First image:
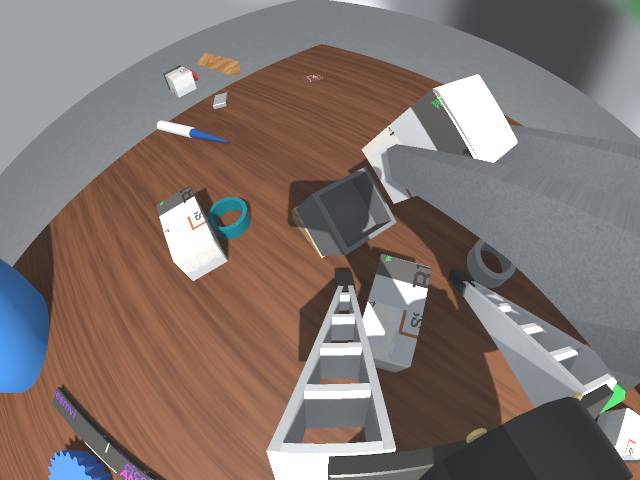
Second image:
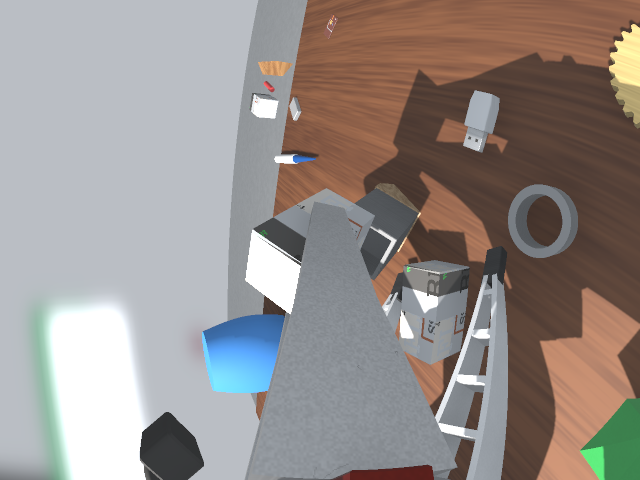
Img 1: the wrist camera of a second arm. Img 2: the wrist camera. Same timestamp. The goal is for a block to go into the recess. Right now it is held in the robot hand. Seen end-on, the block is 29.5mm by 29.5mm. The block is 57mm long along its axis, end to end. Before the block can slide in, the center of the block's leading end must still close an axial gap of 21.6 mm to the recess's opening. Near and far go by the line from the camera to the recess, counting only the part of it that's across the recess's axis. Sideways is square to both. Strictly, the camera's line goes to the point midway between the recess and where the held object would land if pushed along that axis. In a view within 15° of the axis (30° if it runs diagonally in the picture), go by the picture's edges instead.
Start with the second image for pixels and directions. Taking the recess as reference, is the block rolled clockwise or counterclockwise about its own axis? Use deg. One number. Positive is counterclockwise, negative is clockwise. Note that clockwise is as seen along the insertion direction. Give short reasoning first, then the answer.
Across its leading end, its midline runs from [321, 211] to [364, 236]
Matched to the recess, that would run from [322, 210] to [364, 237]
So it's rolled about 2° counterclockwise
So: +2
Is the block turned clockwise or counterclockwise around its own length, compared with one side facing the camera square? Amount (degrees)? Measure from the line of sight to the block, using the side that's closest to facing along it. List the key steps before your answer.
Across its leading end, its midline runs from [321, 211] to [364, 236]
Square to the camera, that would run from [326, 203] to [358, 244]
So it's rolled about 27° counterclockwise
So: 27 degrees counterclockwise
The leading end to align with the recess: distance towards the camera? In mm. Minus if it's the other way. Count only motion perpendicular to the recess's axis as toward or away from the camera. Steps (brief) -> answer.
The second image: leading end at [342, 223], recess at [360, 246]
The first image: leading end at [398, 164], recess at [357, 208]
Let g be the gap along the axis, d the offset away from the second image's camera, and s the offset downward in the second image
s ≈ -16.6 mm
In the second image it looks -1.3 mm out along the axis: 0.61 g + 0.79 d + 0.06 s = -1.3
In the first image it looks 27.9 mm out along the axis: 0.42 g - 0.88 d - 0.23 s = 27.9
Solving: g = 21.6 mm, d = -17.1 mm
So: -17.1
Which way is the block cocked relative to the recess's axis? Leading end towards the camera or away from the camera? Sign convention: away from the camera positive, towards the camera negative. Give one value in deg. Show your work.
Leading end at [342, 223]
50 mm back along its center line: [284, 268]
If it were straight, that would be at [284, 268]
The difference has a component of 0.1 px away from the camera
At about 1.51 px/mm, that's 0.1 / 1.51 = 0.1 mm
Its rear end leans asin(0.1 / 50) = 0° that way
So: 0
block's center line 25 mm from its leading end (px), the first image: [428, 147]
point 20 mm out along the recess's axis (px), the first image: [373, 201]
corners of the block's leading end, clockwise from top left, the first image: [363, 151], [403, 131], [430, 177], [393, 201]
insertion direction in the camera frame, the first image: [-0.26, 0.07, 0.96]
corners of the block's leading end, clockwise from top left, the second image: [328, 189], [373, 215], [356, 256], [315, 230]
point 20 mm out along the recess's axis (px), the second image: [345, 260]
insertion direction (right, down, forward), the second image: [0.54, -0.41, 0.74]
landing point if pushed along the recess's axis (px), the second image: [360, 210]
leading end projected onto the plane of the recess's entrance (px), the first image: [379, 176]
